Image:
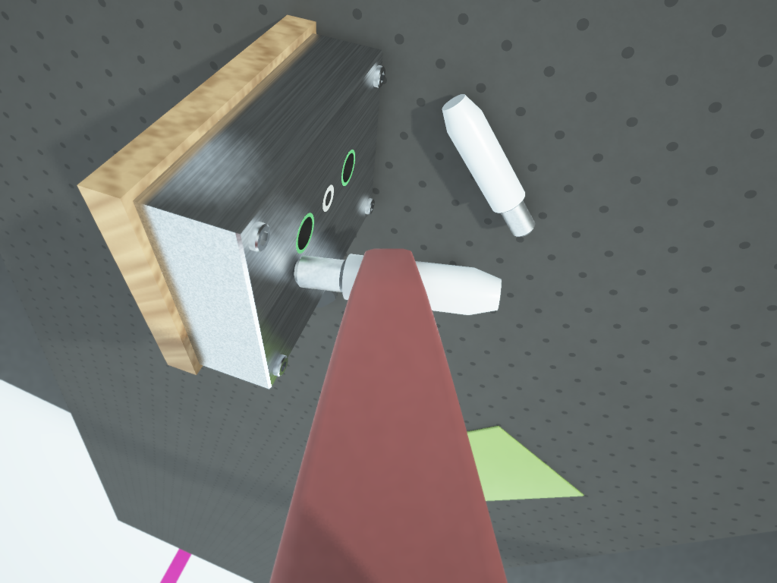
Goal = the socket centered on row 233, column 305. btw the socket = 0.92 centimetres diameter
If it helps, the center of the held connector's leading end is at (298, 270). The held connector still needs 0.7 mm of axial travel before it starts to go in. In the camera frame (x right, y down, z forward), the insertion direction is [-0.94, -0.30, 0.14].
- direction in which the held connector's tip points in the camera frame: [-0.98, -0.12, 0.16]
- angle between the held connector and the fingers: 79°
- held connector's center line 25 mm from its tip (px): (389, 281)
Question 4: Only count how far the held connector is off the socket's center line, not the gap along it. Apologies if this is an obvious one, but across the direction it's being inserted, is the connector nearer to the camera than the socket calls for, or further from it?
further
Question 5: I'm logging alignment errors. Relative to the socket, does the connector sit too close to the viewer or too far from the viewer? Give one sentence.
It sits too far from the viewer.
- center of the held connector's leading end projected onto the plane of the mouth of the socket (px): (295, 270)
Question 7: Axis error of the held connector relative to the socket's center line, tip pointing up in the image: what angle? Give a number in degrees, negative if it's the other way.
-10
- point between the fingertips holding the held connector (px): (388, 273)
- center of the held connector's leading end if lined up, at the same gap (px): (307, 234)
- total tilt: 10°
